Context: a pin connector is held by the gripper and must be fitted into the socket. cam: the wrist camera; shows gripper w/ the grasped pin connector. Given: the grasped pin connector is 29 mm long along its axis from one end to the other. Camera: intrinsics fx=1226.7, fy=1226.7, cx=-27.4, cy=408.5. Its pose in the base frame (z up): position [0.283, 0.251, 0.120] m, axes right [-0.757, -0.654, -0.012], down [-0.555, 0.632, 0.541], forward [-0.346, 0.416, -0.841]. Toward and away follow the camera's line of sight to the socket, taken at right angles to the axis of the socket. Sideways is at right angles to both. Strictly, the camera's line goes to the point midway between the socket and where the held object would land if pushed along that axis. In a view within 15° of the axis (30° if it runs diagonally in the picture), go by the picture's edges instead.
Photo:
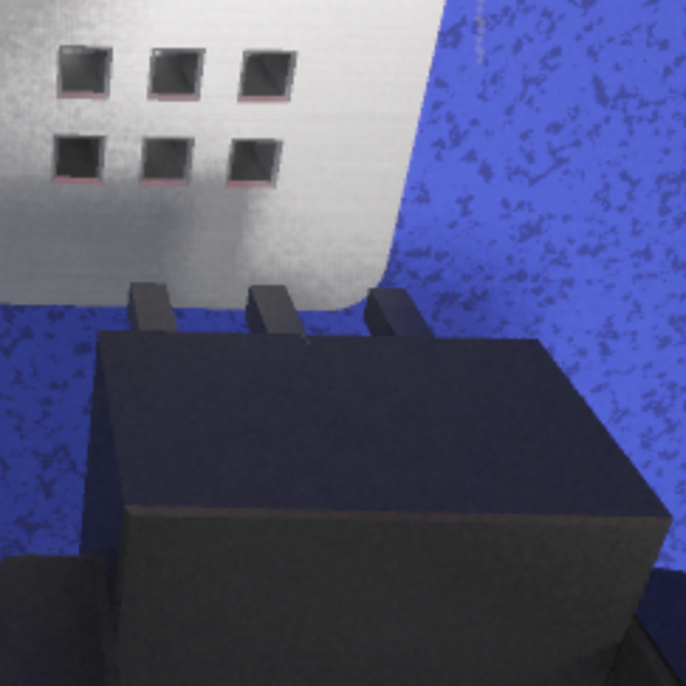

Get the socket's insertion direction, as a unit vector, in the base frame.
[0.00, 0.00, -1.00]
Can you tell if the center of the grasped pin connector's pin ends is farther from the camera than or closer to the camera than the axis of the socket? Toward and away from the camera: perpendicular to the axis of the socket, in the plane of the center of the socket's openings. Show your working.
Tip at [256, 352], socket at [170, 119]
Gap along the axis ≈ 32.7 mm
Pushed straight in, it lands at [191, 173]
Its miss has a component of 57.8 px farther from the camera
Scale that way ≈ 10.33 px/mm
Offset = 57.8 / 10.33 = 5.6 mm
So: Farther
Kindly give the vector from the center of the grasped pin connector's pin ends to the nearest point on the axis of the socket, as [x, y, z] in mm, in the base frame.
[5.1, -2.3, 0.0]
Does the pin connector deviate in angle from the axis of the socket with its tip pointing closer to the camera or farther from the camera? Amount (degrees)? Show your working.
If it were straight, the pin connector would be seen about 32° from end-on
It's seen about 32° from end-on
Its rear end leans 32 - 32 = 0°
So: 0°
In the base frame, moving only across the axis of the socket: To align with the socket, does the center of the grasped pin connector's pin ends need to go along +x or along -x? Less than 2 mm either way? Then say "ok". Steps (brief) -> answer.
Move right ≈ -0.1 mm, along [-0.43, -0.90, 0.00]
Move farther from the camera ≈ -5.6 mm, along [-0.90, 0.43, 0.00]
x: -0.1 × -0.43 + -5.6 × -0.9 = 5.1 mm
So: +x
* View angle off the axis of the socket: 21°
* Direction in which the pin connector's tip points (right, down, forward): [0.01, -0.54, 0.84]
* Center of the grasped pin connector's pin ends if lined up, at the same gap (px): [231, 286]
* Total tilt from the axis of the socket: 0°
